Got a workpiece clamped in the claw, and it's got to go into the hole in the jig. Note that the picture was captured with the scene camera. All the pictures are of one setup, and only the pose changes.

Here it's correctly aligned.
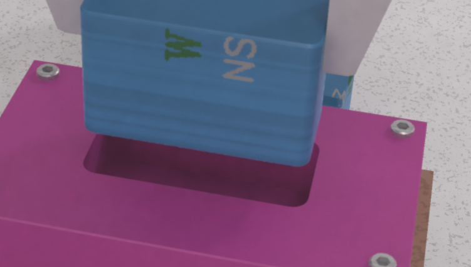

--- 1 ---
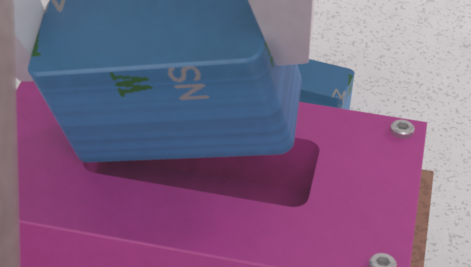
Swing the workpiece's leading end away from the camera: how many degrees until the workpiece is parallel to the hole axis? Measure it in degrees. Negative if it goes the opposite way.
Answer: -13.5

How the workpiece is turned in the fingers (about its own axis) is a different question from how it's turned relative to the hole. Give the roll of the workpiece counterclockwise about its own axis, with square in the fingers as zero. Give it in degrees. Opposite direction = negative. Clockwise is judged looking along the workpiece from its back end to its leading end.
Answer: 0.0

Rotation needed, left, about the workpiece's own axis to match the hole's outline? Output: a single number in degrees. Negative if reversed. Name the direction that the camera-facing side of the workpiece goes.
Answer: 2.5
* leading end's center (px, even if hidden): (189, 118)
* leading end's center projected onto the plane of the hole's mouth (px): (188, 150)
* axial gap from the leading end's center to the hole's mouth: 9.0 mm

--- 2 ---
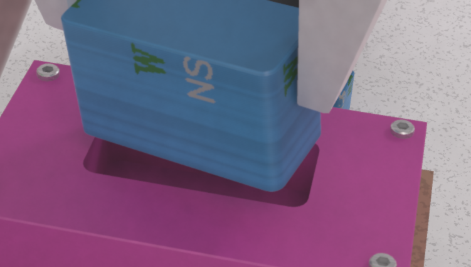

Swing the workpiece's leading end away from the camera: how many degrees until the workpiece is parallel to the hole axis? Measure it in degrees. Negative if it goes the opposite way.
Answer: -2.3

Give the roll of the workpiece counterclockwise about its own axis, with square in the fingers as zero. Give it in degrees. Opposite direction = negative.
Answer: -4.3

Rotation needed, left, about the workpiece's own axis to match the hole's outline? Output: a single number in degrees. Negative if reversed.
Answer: -17.0
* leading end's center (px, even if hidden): (200, 131)
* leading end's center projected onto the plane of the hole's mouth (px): (199, 164)
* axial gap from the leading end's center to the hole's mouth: 9.2 mm

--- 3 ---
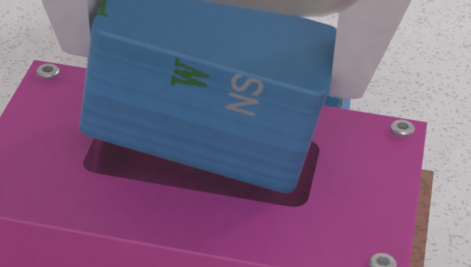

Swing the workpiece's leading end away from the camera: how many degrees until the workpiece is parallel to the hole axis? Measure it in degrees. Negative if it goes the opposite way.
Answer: -7.5

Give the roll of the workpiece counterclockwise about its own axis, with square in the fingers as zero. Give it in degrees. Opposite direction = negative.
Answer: -0.5

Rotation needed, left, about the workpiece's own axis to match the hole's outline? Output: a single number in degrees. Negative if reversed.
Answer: 0.0
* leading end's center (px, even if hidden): (195, 131)
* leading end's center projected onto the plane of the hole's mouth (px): (195, 147)
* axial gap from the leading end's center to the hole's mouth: 4.8 mm
